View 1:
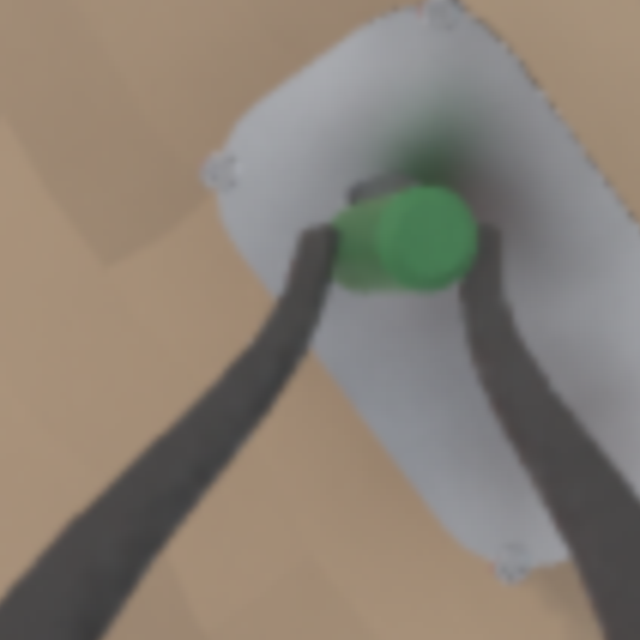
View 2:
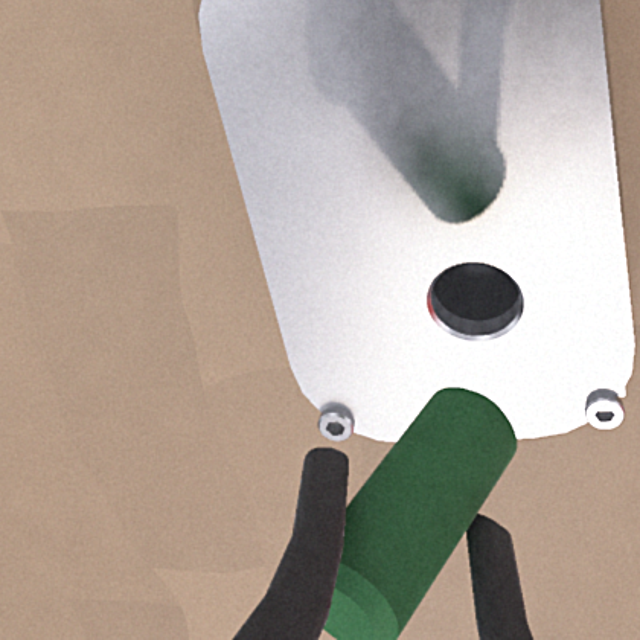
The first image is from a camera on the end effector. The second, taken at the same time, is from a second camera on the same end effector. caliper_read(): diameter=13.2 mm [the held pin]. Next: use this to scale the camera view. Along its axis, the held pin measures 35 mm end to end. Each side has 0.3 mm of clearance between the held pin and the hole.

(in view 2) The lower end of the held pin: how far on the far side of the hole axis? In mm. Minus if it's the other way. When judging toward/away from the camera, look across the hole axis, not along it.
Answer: 1
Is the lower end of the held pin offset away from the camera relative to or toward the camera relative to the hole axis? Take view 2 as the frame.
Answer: Away
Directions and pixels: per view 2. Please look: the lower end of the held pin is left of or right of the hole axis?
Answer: Right
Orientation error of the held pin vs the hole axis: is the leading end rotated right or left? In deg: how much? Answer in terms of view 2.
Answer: Right, 23 degrees
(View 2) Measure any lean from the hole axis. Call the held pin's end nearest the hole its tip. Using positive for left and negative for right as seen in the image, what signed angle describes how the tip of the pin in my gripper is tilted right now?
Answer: -23°
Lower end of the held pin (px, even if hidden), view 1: [362, 248]
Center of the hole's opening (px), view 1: [386, 217]
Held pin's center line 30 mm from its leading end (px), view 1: [419, 239]
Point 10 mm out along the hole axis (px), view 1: [381, 229]
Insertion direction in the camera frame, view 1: [0.01, -0.06, 1.00]
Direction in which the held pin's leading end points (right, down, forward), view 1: [-0.32, 0.18, 0.93]
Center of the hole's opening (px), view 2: [475, 302]
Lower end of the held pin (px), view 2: [477, 417]
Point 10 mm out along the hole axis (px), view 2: [472, 341]
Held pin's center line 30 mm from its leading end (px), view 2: [363, 580]
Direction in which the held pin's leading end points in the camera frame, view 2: [0.55, -0.47, 0.69]
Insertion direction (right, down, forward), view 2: [0.18, -0.47, 0.86]
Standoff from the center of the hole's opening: 26 mm
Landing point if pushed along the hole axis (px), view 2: [483, 308]
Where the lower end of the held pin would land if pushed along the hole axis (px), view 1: [376, 215]
